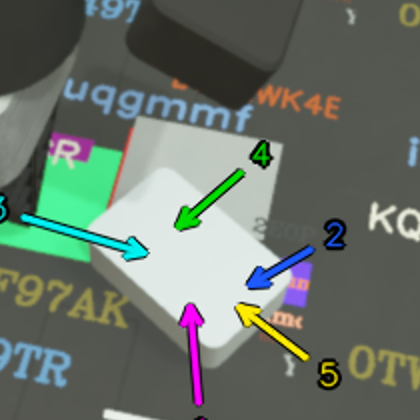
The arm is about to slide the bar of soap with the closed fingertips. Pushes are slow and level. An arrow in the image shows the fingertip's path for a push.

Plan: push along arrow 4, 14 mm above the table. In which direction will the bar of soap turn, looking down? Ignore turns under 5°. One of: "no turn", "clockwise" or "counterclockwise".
counterclockwise
